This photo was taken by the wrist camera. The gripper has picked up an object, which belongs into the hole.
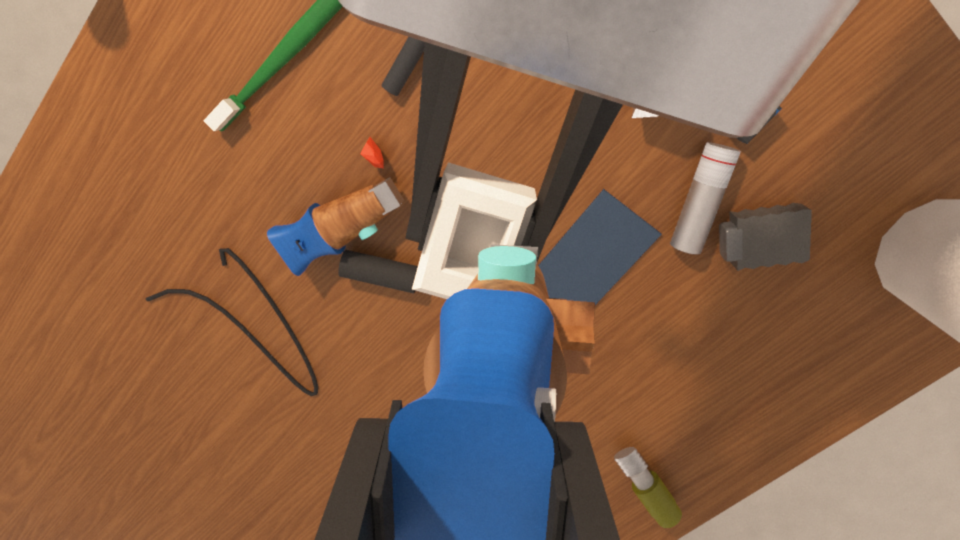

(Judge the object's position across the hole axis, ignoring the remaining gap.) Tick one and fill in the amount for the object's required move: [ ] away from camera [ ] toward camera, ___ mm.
Toward camera, 5.9 mm
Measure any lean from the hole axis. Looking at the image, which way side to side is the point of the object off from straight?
Right
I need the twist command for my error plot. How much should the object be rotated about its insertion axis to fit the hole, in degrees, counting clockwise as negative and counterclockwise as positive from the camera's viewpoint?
-15°
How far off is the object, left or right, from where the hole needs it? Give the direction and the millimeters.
11.2 mm right
